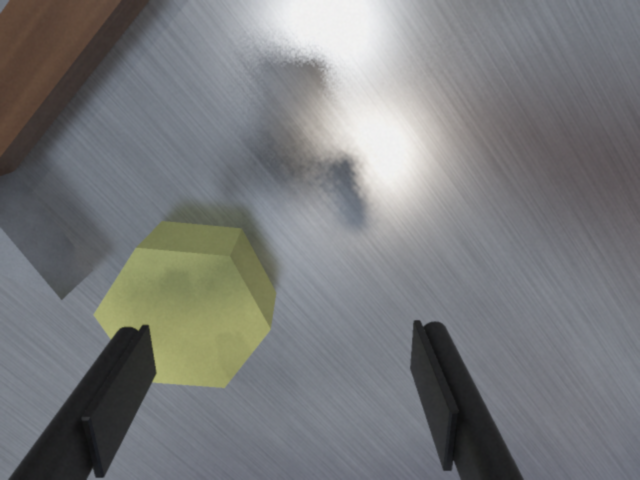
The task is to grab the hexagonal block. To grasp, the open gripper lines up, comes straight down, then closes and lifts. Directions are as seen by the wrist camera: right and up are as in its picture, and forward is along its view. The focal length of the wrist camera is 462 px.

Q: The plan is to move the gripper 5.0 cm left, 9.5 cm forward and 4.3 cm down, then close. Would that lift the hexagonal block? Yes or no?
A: No

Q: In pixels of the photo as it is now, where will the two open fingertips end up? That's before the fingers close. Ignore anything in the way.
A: [122, 389] and [276, 386]

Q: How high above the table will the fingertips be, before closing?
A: 1.6 cm
